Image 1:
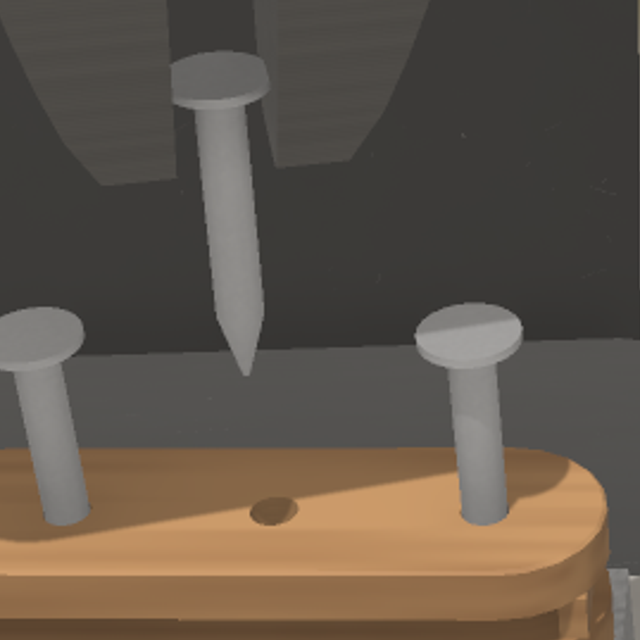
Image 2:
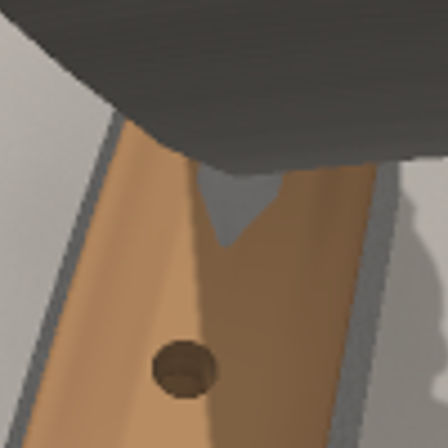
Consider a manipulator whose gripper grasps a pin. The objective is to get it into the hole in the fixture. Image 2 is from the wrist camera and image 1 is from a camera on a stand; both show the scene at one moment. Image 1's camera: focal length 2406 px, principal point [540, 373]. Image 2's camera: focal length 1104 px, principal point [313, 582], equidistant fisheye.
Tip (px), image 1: [246, 374]
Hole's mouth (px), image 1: [274, 511]
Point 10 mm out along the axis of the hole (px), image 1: [262, 433]
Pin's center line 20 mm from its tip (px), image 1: [229, 202]
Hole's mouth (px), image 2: [184, 369]
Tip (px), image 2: [224, 242]
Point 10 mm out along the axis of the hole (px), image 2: [195, 304]
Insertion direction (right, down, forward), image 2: [-0.18, 0.27, 0.94]
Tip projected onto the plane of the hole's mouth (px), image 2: [201, 360]
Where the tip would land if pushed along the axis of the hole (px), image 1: [266, 505]
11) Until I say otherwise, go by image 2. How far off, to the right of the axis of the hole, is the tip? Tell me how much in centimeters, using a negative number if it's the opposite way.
0.1
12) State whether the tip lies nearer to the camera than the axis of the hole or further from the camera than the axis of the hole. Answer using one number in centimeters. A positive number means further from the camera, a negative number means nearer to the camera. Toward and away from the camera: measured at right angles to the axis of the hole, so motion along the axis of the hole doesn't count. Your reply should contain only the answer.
0.1
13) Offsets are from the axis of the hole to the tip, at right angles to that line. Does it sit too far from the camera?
Yes.
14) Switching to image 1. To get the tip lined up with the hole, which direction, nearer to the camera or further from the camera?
Nearer
